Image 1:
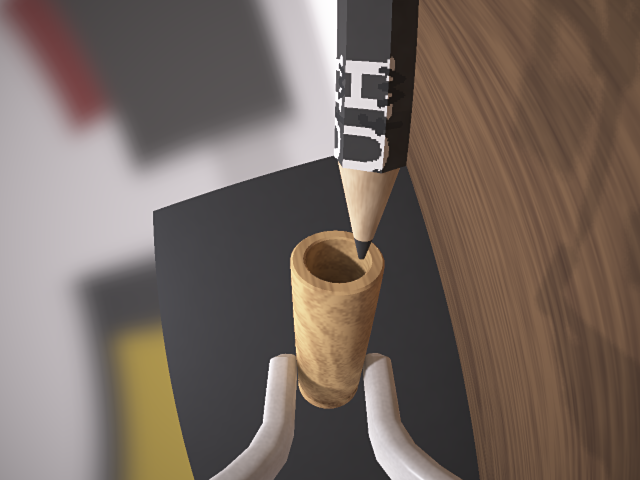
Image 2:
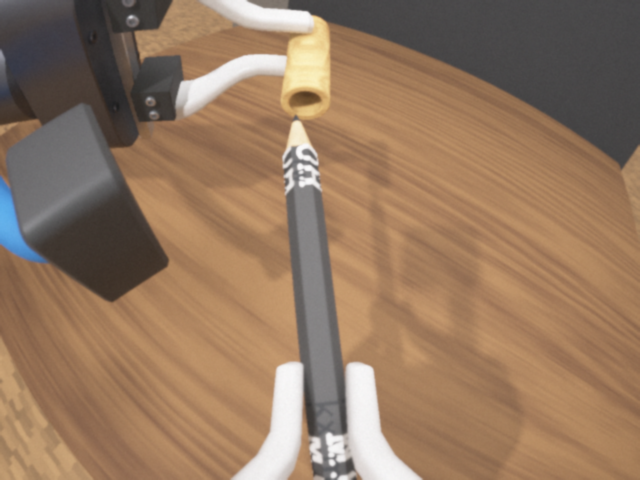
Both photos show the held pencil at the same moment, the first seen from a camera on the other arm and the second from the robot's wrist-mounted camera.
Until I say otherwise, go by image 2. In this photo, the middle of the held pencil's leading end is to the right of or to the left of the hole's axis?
Left
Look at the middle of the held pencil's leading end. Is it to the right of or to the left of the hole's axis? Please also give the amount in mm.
Left, 2.8 mm
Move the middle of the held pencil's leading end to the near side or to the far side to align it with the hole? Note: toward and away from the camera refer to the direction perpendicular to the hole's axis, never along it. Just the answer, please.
Near side
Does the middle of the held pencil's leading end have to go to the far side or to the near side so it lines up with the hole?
Near side
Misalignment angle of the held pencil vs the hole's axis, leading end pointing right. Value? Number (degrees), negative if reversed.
-7
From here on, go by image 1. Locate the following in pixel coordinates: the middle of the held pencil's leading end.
[361, 257]
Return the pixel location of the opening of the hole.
[337, 258]
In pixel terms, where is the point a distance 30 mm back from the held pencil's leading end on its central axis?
[375, 54]
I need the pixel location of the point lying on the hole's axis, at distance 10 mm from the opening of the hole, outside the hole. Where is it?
[341, 207]
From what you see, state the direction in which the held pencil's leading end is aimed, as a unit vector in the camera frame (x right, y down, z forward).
[-0.01, 0.85, 0.53]
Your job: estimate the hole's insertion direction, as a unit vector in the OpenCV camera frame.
[-0.02, 0.78, 0.63]
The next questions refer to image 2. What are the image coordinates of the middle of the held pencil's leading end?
[295, 115]
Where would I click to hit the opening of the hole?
[305, 103]
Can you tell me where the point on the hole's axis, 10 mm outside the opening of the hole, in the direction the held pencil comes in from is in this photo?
[304, 126]
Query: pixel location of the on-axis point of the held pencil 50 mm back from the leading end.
[310, 263]
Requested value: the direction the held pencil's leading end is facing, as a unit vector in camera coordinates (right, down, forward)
[-0.11, -0.92, 0.38]
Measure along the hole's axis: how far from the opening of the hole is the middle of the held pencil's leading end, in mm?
2.4 mm
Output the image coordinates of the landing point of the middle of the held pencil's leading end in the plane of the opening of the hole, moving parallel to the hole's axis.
[296, 110]
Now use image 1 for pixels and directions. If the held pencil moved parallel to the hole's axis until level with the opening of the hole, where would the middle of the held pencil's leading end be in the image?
[360, 268]
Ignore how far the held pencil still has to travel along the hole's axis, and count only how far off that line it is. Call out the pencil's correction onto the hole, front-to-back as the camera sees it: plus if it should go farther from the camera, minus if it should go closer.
+2.0 mm
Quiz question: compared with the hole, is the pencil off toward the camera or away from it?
Toward it
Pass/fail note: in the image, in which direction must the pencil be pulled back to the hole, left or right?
Left
